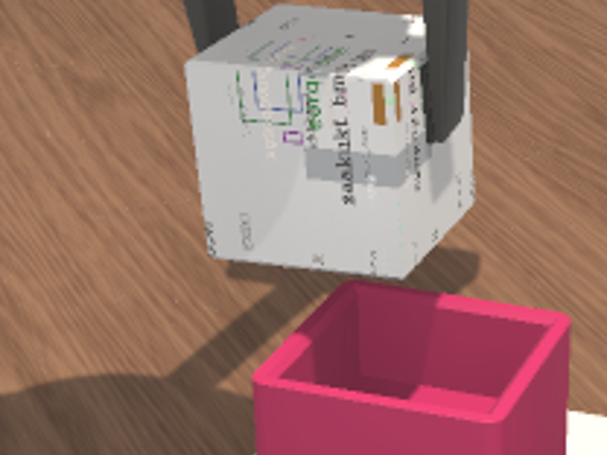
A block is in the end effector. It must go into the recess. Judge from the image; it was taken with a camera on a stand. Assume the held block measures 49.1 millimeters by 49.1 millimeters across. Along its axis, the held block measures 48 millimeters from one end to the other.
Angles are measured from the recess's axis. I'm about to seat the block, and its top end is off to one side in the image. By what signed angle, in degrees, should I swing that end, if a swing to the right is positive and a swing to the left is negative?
3°

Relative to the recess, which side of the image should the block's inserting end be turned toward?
Left

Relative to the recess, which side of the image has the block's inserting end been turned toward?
Right

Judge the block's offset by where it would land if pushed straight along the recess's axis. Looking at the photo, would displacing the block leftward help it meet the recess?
No

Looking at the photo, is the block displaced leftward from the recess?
Yes

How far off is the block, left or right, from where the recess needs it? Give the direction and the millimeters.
16.5 mm left

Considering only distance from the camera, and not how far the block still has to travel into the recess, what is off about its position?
It is too far from the camera

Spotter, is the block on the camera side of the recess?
No

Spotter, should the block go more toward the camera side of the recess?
Yes
